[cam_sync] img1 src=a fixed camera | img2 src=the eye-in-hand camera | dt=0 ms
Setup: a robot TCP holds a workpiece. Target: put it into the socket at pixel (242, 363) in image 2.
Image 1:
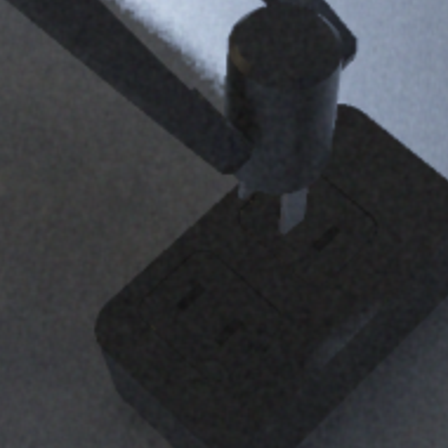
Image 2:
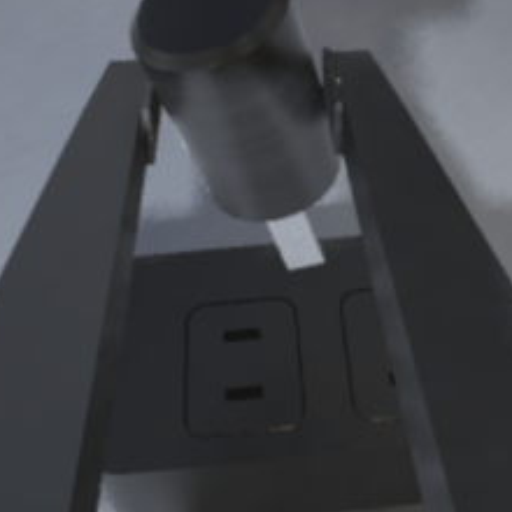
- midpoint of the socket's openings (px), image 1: (307, 222)
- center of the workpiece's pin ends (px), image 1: (271, 208)
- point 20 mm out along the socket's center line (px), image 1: (302, 182)
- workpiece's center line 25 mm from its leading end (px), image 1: (277, 137)
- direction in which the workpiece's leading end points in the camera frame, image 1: [-0.10, 0.67, 0.74]
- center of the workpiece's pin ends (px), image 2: (303, 233)
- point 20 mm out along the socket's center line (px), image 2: (233, 309)
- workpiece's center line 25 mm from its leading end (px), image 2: (266, 145)
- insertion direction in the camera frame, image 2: [0.04, 0.71, 0.70]
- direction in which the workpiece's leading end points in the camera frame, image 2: [0.24, 0.67, 0.70]
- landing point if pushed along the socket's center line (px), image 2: (310, 332)
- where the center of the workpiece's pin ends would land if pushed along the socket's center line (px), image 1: (282, 275)
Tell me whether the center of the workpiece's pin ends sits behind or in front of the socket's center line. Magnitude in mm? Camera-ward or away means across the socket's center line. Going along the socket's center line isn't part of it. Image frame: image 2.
4.7 mm behind
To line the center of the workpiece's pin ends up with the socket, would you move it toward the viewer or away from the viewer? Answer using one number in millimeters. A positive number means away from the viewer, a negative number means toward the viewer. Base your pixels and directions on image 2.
-4.7
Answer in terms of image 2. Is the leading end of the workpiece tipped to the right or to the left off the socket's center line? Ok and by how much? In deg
11° right
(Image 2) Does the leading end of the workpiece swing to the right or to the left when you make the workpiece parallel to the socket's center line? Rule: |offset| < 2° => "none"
left
